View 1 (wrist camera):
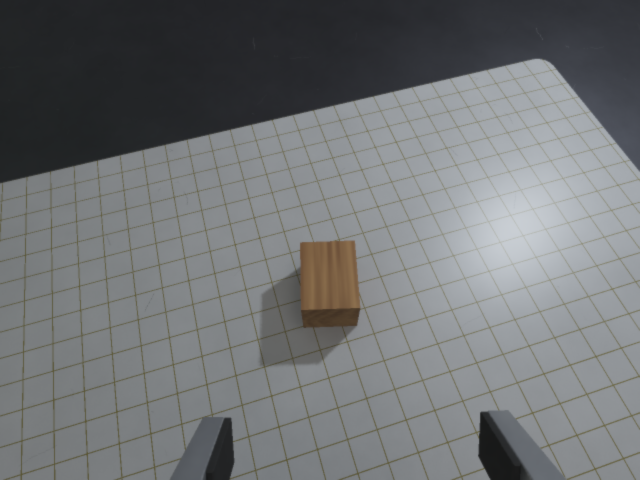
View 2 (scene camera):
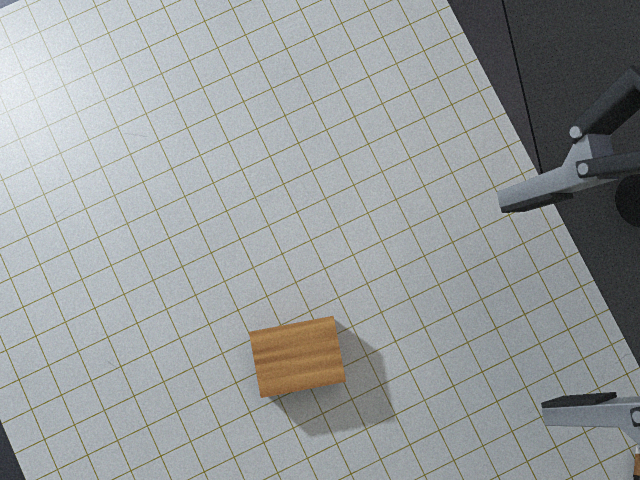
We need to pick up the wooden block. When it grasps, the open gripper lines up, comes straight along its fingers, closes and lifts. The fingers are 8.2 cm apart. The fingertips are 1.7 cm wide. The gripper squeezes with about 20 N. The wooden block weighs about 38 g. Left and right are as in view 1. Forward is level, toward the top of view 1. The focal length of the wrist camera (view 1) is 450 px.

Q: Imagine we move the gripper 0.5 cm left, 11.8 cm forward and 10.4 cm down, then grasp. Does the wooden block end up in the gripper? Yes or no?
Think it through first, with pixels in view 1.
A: Open fingertips: (270, 260) and (394, 257)
Their height above the table: 3.4 cm
Way in: clear.
The fingers overlap it by 0.8 cm from their tips.
Width at the pads: 3.6 cm
Once gripped, the pads press on it head-on.
Weight: about 38 g
Center of mass: (328, 284)
The pads can hold that.
Answer: Yes

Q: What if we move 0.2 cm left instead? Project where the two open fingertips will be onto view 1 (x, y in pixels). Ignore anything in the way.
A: (228, 439) and (474, 433)

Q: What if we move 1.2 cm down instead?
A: (239, 442) and (468, 437)

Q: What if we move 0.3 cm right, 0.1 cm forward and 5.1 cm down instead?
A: (261, 448) and (450, 444)

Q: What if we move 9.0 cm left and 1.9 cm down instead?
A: (1, 444) and (221, 439)

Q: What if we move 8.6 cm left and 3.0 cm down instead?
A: (29, 447) and (236, 442)

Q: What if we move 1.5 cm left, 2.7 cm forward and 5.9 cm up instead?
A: (141, 299) and (471, 291)

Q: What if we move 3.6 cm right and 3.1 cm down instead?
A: (339, 446) and (548, 442)
